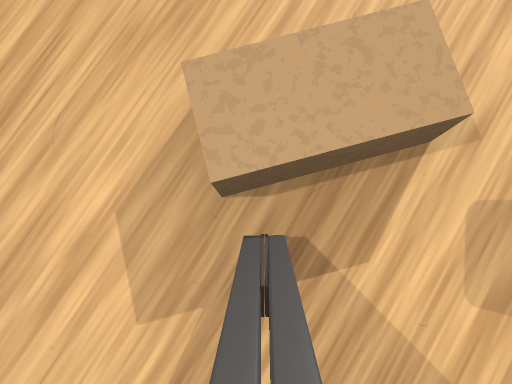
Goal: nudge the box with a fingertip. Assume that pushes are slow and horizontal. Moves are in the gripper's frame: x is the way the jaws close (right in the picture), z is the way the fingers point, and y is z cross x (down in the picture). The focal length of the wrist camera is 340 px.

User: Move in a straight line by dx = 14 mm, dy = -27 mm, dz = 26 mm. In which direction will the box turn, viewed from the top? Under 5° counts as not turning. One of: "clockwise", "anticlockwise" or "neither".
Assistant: clockwise
